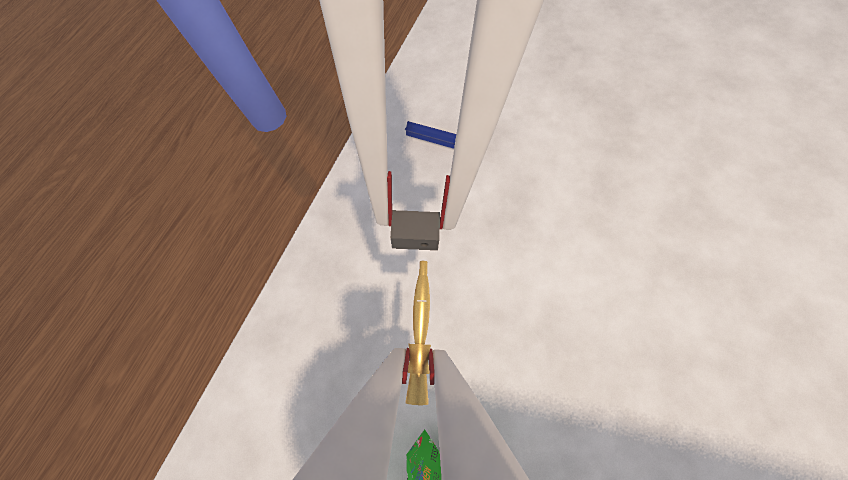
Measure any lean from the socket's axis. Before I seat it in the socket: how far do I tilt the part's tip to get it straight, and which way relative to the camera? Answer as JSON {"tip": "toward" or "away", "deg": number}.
{"tip": "away", "deg": 9}
